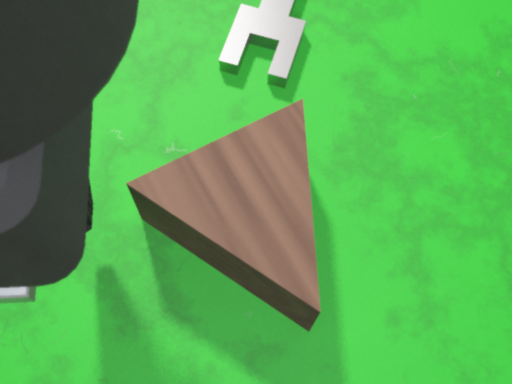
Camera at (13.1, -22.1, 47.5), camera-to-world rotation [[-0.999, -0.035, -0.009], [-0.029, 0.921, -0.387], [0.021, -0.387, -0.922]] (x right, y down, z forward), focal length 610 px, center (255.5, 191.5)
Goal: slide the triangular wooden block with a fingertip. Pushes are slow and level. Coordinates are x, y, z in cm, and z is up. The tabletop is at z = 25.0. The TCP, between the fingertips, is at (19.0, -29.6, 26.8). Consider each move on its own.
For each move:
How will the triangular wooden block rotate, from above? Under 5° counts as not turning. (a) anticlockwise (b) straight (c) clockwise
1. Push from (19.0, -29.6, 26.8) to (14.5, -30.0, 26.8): c
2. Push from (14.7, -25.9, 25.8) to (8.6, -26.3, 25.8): a
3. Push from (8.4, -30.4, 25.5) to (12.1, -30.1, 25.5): b
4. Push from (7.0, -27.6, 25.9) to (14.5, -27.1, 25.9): c
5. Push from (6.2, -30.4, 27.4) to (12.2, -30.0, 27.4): b
